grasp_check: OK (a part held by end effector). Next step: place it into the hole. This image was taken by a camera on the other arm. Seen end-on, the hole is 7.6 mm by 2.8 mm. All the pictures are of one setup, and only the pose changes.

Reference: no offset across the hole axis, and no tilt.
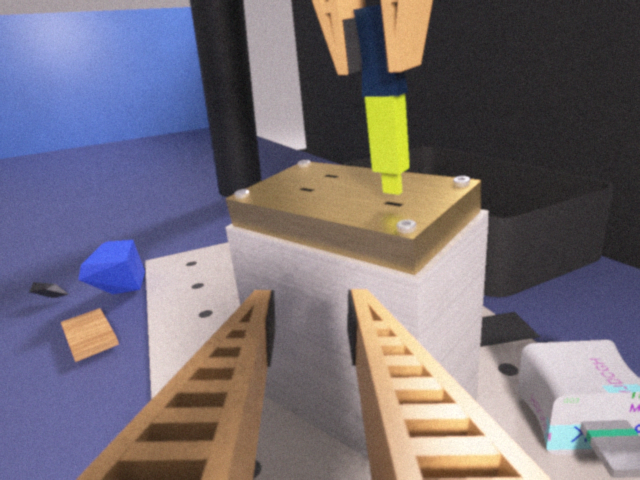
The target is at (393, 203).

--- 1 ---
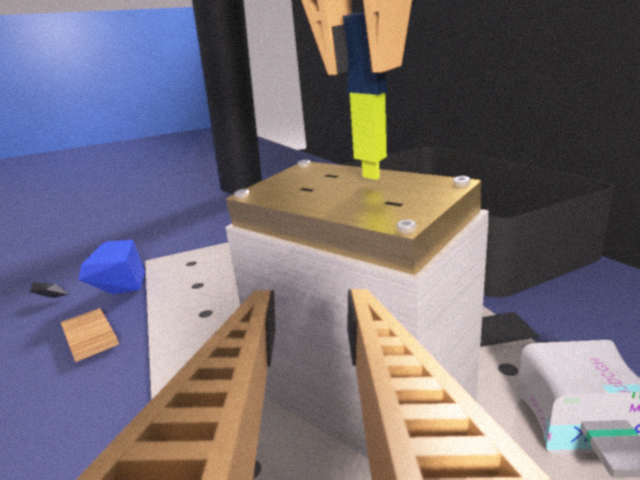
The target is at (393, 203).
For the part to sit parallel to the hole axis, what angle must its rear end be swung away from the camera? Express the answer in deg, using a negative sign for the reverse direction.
+4
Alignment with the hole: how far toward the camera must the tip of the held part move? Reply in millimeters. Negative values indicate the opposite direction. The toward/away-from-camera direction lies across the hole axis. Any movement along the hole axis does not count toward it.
+23.9
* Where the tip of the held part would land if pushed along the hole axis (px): (371, 184)
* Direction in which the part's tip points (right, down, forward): [0.10, 0.85, 0.51]

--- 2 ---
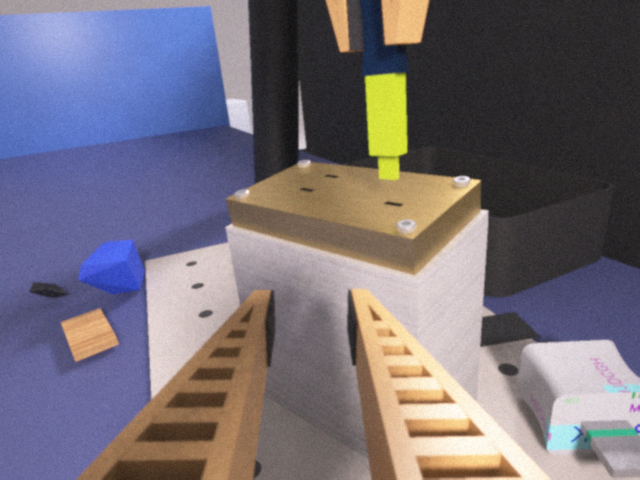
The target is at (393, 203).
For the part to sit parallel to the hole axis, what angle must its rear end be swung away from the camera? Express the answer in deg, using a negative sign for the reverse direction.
-7
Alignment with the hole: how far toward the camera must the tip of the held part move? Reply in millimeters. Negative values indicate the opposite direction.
-2.3
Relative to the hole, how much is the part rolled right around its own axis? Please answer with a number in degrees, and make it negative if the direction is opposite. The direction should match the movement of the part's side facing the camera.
+1
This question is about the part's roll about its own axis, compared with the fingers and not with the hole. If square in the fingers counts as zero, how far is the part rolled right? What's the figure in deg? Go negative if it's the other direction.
+8
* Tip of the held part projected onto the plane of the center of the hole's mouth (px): (391, 206)
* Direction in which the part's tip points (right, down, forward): [0.09, 0.94, 0.34]

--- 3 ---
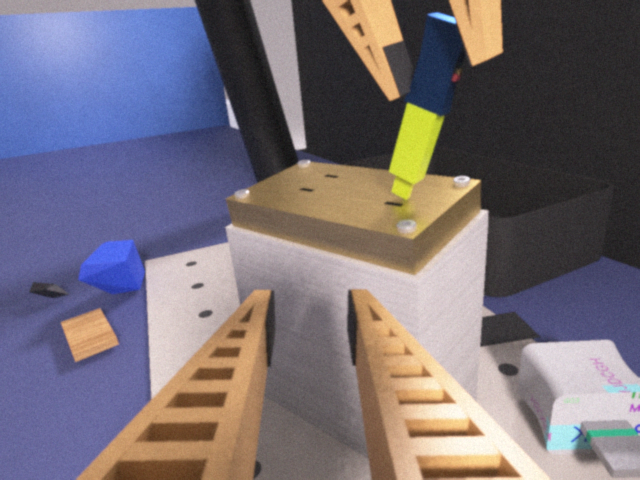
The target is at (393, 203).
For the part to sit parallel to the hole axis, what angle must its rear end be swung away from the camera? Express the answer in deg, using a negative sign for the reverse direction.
+10
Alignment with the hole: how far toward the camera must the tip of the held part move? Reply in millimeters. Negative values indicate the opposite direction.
+5.1
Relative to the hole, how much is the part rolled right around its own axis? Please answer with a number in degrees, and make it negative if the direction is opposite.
0
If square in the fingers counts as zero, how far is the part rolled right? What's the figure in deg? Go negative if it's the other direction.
+1
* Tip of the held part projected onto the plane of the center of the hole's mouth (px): (400, 198)
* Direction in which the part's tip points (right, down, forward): [-0.14, 0.77, 0.62]

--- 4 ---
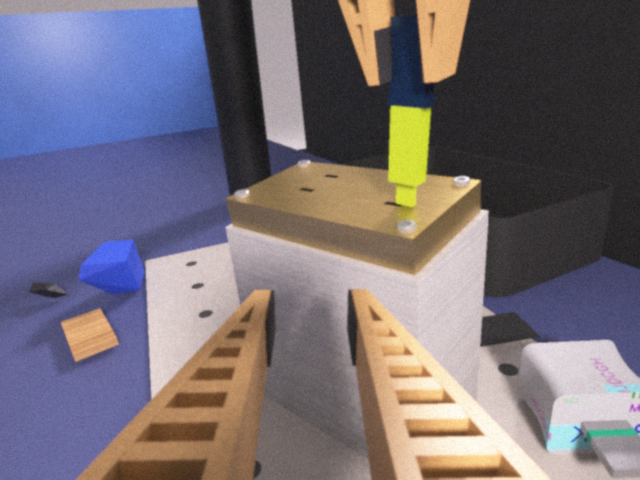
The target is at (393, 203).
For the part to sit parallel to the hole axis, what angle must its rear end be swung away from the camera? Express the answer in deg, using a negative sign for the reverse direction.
-2
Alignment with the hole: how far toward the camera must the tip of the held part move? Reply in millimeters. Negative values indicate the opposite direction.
-2.5
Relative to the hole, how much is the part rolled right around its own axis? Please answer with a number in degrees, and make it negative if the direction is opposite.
0
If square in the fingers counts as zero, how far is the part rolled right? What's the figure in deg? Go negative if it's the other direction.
0
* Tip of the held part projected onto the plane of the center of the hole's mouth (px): (405, 205)
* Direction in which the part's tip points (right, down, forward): [0.04, 0.90, 0.44]

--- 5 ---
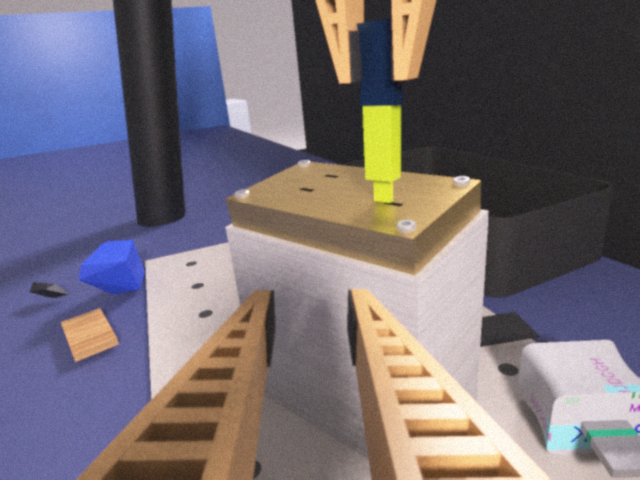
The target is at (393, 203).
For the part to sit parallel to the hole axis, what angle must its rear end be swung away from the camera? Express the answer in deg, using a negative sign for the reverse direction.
-6
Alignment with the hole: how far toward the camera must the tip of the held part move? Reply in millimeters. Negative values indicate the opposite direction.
+3.1
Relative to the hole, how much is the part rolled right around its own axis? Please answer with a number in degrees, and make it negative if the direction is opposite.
+6
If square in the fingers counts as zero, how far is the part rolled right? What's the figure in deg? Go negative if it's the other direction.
-7
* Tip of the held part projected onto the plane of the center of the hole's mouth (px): (383, 201)
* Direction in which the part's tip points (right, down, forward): [0.07, 0.93, 0.37]

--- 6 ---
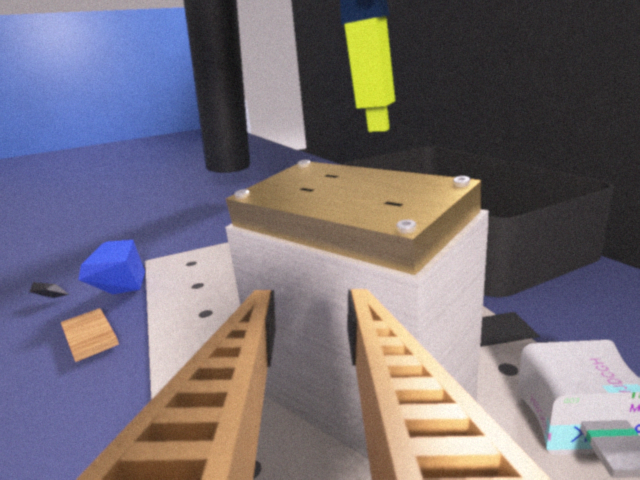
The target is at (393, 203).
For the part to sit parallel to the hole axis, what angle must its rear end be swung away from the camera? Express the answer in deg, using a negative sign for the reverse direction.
-1
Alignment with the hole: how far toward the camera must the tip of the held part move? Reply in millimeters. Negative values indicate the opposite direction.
+1.9
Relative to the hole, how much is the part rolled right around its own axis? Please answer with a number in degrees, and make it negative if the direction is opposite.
+8
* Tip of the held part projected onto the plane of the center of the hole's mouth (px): (385, 202)
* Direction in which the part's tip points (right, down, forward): [0.18, 0.88, 0.43]

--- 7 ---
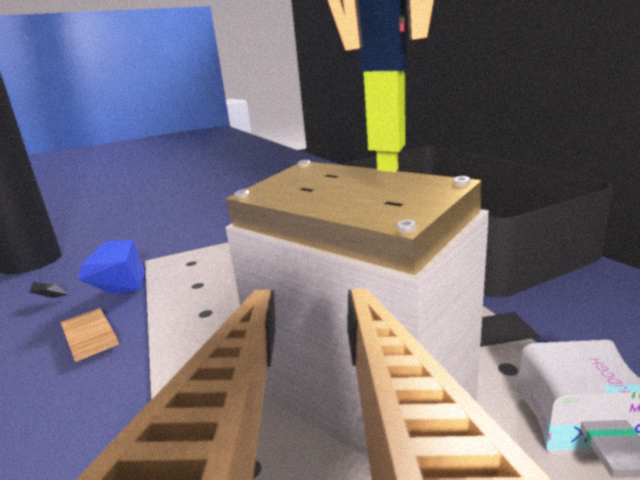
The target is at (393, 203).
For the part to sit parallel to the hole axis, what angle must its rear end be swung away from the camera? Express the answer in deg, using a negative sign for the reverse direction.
+6
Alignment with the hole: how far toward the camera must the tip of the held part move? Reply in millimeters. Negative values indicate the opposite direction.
+0.8
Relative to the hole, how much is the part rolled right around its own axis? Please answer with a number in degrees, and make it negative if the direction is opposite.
+14
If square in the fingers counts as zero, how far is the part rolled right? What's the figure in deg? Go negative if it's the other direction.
-21
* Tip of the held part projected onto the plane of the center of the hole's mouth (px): (390, 203)
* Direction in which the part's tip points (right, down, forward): [0.12, 0.83, 0.55]
